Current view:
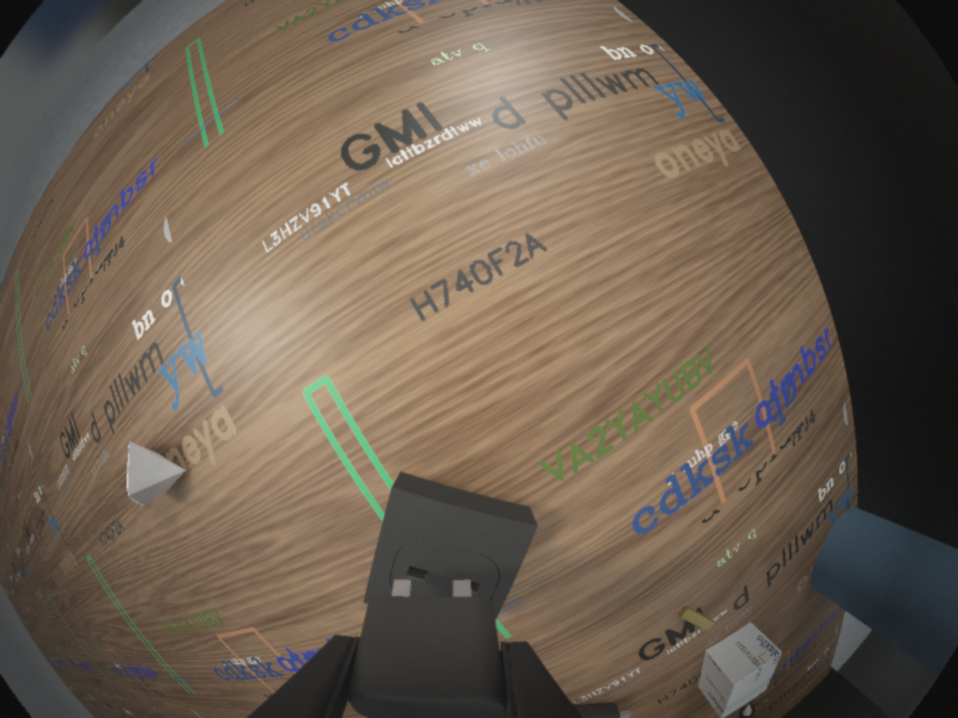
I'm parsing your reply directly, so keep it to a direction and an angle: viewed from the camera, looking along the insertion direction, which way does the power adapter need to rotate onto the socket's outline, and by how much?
clockwise 17°
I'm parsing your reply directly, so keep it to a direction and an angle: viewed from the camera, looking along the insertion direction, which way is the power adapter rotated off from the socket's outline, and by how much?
counterclockwise 17°
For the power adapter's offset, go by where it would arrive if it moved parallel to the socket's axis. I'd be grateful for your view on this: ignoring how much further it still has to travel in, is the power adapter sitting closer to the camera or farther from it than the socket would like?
closer
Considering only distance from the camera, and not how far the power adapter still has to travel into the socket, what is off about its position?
It is too close to the camera
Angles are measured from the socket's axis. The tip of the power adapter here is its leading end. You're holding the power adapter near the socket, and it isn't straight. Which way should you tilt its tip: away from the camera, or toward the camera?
away
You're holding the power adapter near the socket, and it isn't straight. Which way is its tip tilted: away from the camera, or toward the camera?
toward
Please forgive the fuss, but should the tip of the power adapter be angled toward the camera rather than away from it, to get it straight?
No
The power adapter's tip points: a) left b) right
a
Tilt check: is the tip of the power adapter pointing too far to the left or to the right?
left
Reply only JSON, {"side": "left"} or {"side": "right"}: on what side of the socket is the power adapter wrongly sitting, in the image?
{"side": "left"}
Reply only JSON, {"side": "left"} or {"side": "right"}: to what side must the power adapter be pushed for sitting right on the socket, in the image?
{"side": "right"}
